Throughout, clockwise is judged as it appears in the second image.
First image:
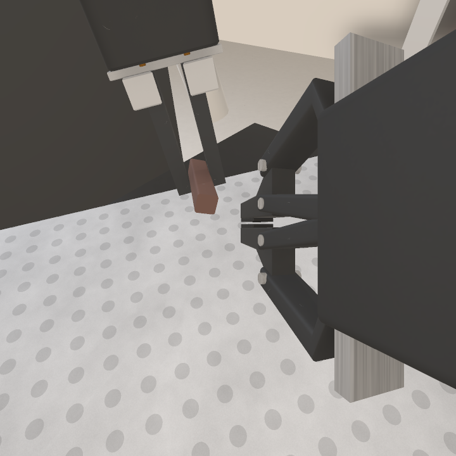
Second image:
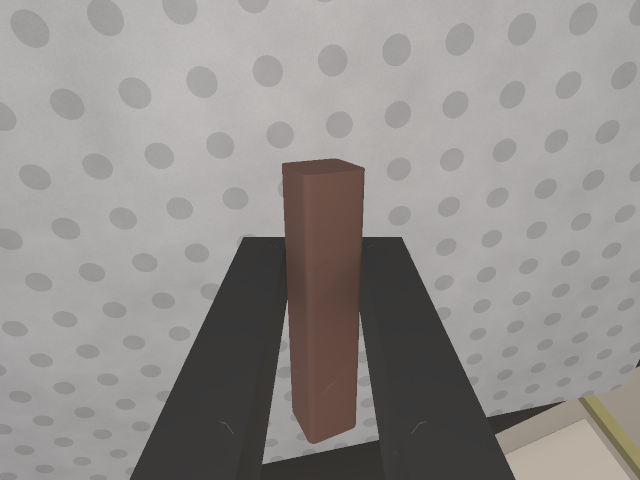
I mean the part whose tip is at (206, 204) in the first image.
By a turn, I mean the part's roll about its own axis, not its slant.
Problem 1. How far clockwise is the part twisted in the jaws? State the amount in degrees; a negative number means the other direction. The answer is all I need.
-26
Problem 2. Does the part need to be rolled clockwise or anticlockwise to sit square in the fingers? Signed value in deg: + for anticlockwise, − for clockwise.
-26
